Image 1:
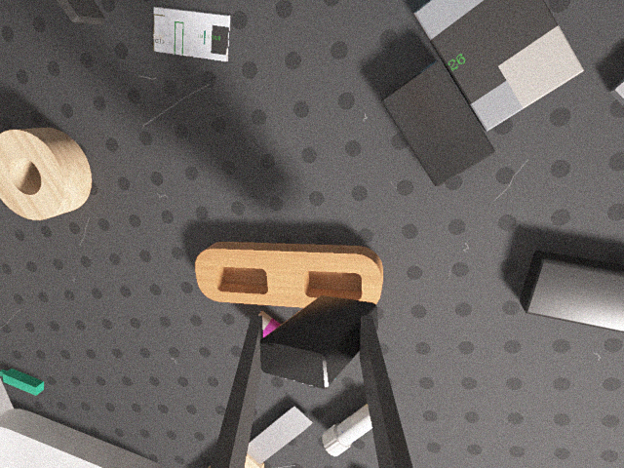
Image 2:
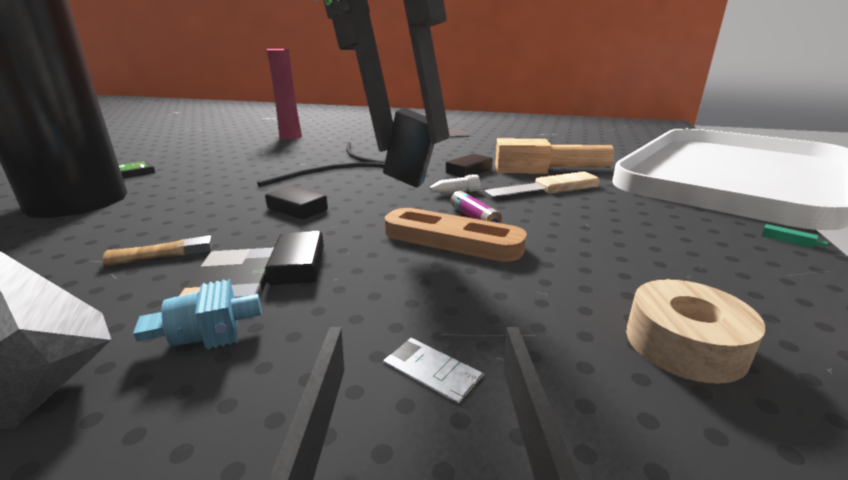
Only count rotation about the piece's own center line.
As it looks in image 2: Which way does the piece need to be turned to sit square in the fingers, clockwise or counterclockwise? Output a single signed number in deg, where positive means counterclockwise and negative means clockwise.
-6
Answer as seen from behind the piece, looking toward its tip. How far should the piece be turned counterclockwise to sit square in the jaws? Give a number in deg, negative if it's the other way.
-6
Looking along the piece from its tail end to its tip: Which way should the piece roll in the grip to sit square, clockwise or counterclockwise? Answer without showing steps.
clockwise
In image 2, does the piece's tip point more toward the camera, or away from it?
away
